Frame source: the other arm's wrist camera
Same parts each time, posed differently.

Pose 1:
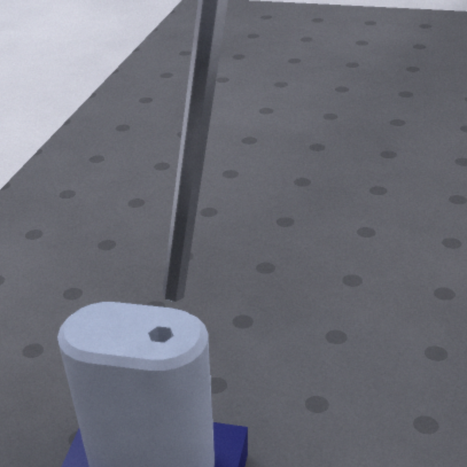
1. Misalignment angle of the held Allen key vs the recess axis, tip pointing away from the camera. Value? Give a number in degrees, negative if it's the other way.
-1
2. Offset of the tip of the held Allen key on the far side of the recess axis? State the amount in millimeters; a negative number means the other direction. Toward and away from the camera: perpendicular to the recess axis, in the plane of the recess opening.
-0.9
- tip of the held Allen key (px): (172, 296)
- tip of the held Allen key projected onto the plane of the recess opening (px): (176, 336)
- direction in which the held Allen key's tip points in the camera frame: [-0.13, 0.72, 0.68]
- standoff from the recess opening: 8.1 mm

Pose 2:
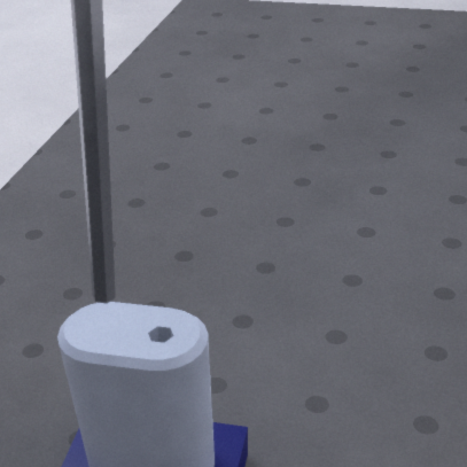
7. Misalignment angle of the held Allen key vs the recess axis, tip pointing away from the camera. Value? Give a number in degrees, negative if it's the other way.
3
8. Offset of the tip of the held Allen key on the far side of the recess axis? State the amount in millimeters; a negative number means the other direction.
-5.0
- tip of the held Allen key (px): (103, 297)
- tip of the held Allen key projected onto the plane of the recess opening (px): (115, 361)
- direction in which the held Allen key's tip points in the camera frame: [-0.05, 0.67, 0.74]
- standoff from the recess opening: 12.5 mm

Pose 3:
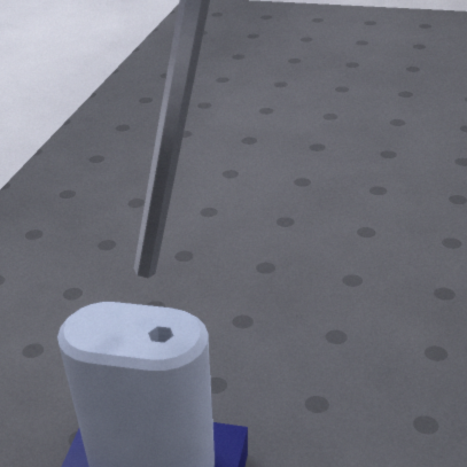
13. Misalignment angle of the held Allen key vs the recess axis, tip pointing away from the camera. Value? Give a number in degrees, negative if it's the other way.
4
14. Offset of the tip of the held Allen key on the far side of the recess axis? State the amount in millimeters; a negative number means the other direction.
2.6
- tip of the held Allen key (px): (144, 272)
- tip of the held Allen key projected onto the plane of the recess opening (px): (151, 325)
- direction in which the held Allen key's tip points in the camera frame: [-0.20, 0.66, 0.73]
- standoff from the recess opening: 10.5 mm

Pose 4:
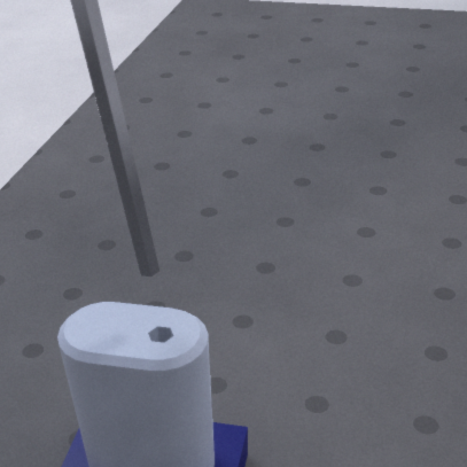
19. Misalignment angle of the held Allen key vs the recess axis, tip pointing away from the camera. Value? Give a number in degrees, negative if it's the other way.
3
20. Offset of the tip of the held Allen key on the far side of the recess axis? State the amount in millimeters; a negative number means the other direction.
2.8
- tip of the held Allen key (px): (149, 271)
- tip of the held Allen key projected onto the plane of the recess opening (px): (155, 323)
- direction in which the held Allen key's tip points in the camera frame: [0.14, 0.65, 0.75]
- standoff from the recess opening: 10.5 mm

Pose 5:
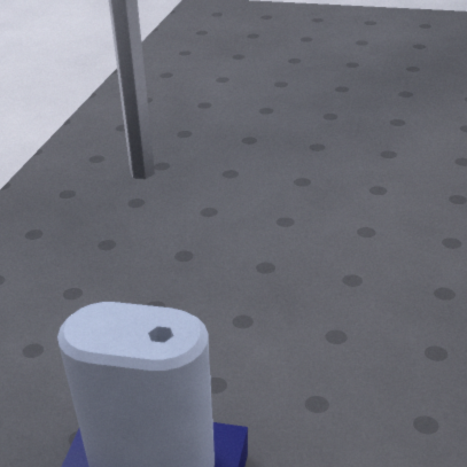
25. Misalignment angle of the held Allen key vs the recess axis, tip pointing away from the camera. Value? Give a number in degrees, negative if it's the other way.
0
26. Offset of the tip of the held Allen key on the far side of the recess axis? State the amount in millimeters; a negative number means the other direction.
0.0
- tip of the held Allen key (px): (142, 174)
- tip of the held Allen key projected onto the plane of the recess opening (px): (160, 334)
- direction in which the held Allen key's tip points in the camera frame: [0.05, 0.70, 0.72]
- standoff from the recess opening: 28.0 mm

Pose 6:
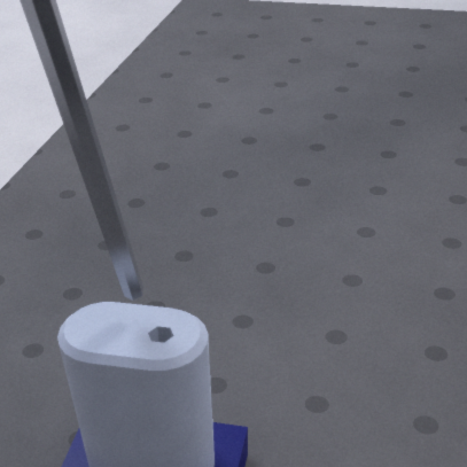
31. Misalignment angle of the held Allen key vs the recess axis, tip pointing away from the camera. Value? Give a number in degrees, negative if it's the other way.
18
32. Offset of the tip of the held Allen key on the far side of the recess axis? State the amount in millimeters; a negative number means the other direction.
4.6
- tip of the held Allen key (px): (134, 292)
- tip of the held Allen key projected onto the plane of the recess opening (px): (137, 319)
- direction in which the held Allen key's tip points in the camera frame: [0.11, 0.42, 0.90]
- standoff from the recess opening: 5.5 mm

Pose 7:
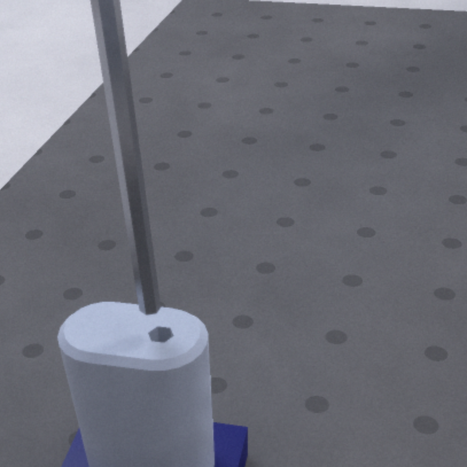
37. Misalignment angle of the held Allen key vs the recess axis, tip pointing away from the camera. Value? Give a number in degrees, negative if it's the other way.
-4
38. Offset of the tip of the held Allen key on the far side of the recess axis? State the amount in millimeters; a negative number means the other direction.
0.3
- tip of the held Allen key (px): (150, 310)
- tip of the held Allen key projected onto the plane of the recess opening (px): (153, 333)
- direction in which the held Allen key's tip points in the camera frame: [0.08, 0.74, 0.67]
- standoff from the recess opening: 4.9 mm

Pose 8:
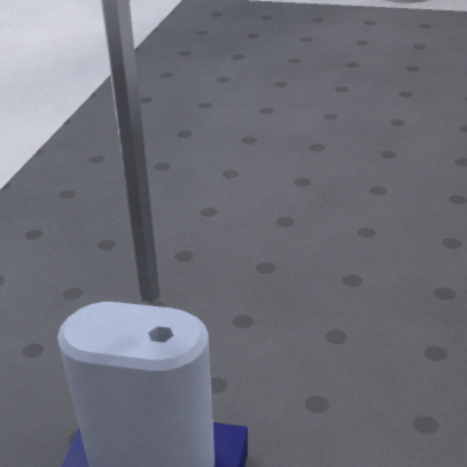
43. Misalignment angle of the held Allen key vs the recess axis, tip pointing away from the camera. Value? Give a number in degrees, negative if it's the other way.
4
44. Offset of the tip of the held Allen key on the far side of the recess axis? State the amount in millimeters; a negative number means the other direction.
1.0
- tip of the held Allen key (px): (149, 296)
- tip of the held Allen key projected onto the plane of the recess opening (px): (154, 331)
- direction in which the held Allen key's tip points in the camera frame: [0.04, 0.64, 0.76]
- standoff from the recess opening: 7.0 mm
